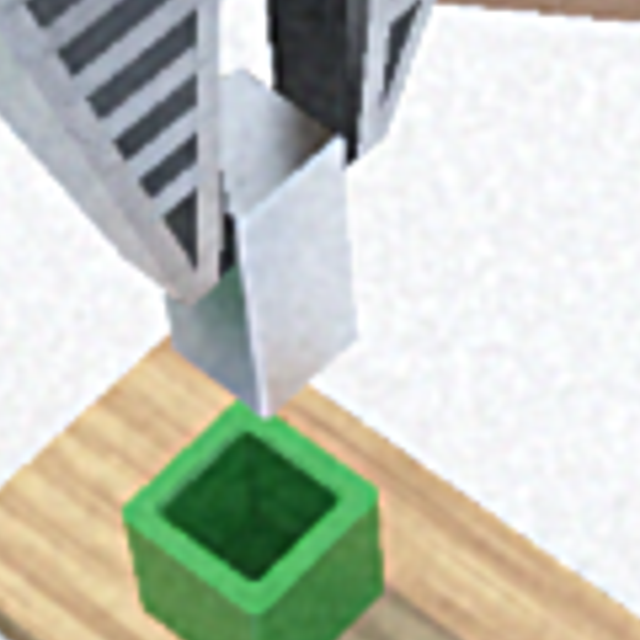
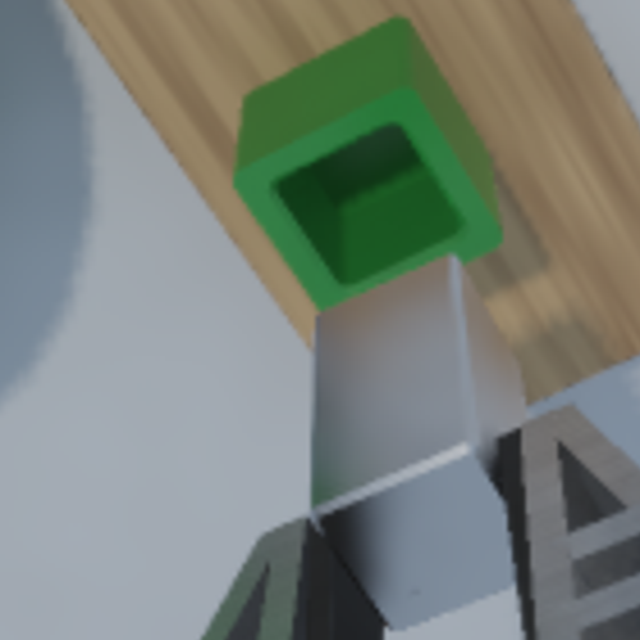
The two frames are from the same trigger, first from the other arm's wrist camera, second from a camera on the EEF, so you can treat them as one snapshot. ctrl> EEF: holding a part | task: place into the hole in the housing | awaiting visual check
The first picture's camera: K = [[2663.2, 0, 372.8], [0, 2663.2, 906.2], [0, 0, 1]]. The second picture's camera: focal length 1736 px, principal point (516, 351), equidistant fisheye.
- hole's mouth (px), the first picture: (250, 502)
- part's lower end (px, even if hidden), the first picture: (265, 344)
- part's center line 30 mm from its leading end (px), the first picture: (239, 151)
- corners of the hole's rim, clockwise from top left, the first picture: (156, 509), (245, 425), (343, 495), (254, 582)
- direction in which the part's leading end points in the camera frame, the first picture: [0.05, 0.43, 0.90]
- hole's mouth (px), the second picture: (369, 210)
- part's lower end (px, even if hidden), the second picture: (418, 341)
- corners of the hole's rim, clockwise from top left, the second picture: (270, 187), (397, 122), (466, 233), (342, 293)
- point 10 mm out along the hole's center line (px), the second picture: (370, 255)
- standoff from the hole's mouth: 27.4 mm
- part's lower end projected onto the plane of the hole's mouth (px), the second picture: (408, 205)
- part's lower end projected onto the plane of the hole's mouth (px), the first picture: (282, 488)

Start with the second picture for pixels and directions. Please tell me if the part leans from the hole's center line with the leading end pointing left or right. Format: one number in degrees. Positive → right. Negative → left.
0

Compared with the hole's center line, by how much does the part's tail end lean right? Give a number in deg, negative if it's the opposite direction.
0

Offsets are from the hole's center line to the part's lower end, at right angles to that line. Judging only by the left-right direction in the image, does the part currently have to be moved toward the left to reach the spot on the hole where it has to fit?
Yes

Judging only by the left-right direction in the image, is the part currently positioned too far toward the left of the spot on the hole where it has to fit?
No

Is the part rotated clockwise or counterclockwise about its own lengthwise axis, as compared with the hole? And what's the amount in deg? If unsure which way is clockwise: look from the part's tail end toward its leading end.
clockwise, 2 degrees

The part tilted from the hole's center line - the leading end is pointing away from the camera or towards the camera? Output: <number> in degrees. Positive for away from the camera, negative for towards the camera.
1
